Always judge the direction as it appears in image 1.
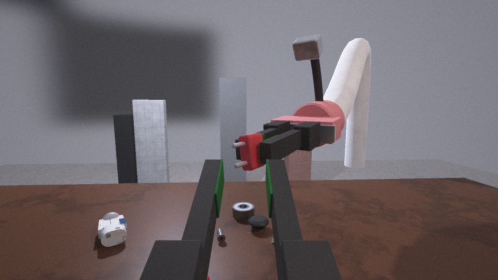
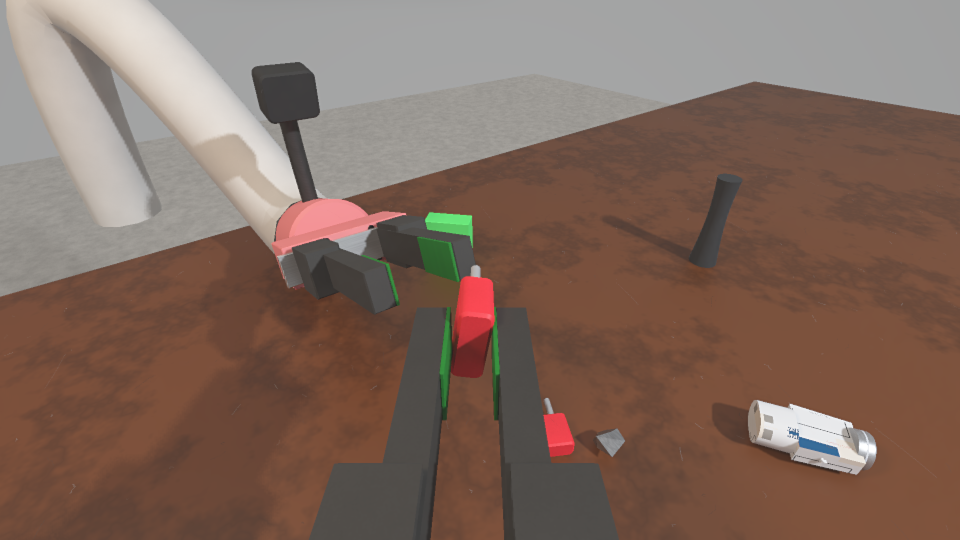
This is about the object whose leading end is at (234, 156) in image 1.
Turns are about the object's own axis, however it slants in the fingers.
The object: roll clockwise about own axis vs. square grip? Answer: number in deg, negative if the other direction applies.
-8
